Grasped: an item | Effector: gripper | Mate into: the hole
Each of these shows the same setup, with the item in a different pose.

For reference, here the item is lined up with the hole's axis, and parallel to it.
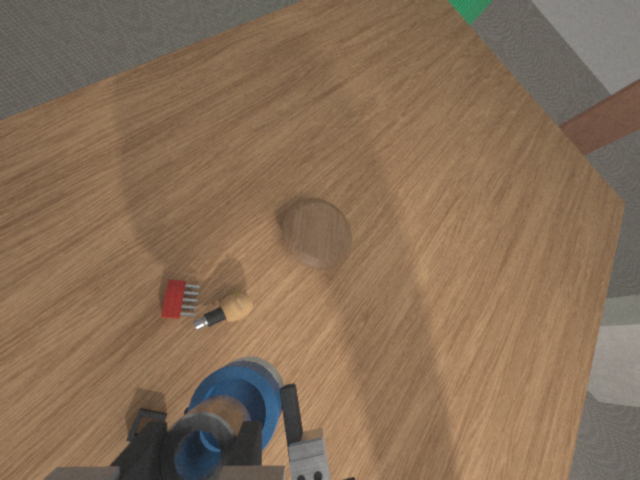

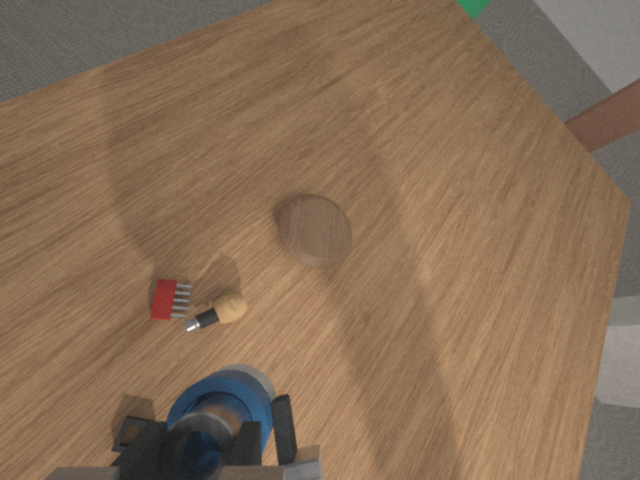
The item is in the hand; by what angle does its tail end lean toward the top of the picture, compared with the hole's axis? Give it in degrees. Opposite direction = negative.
0
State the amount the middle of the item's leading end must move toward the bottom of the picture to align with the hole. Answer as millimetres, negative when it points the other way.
+1.3

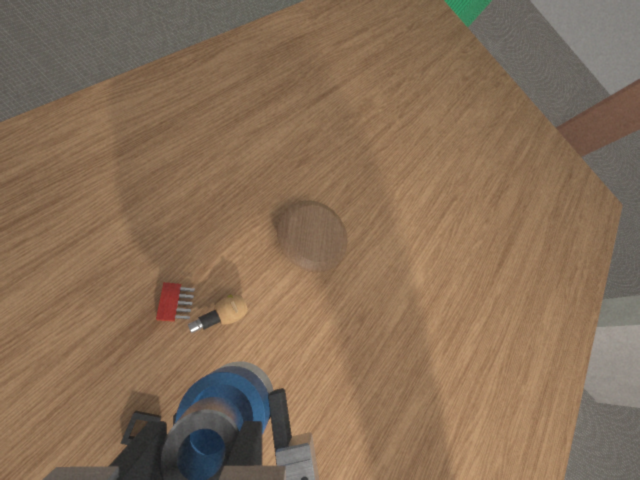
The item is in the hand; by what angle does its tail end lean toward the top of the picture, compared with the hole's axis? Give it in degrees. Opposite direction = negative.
+3
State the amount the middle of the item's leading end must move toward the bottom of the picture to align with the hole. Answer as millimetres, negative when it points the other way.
+2.3

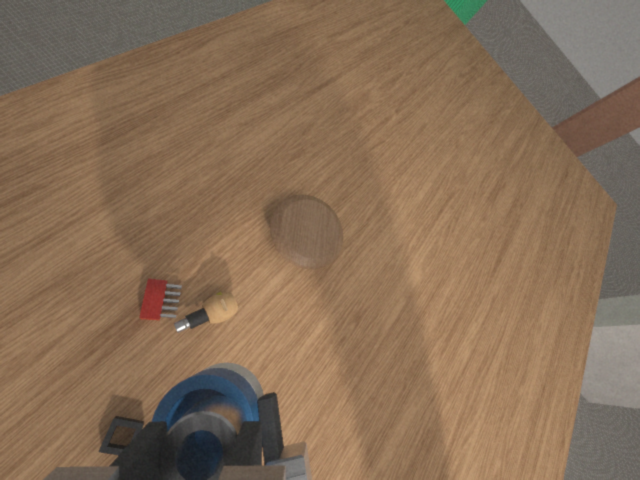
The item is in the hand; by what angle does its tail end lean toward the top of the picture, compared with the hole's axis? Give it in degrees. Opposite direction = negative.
+1
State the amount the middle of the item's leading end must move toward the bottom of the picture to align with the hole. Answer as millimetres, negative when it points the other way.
+0.5

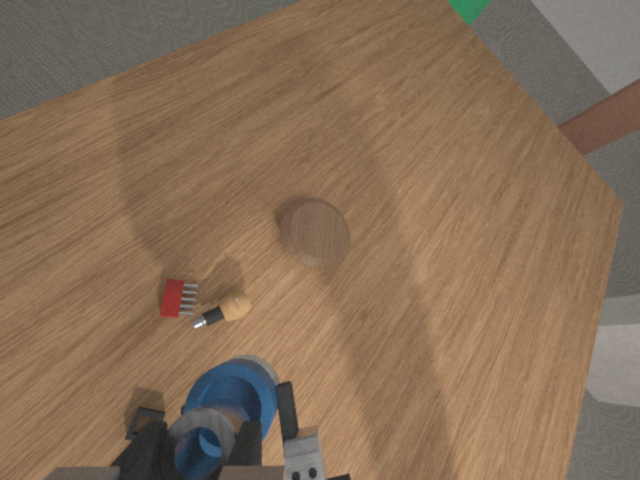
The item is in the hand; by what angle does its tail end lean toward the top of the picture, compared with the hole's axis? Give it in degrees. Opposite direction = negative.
+6
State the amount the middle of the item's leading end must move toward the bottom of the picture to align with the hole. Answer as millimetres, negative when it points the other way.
-2.5
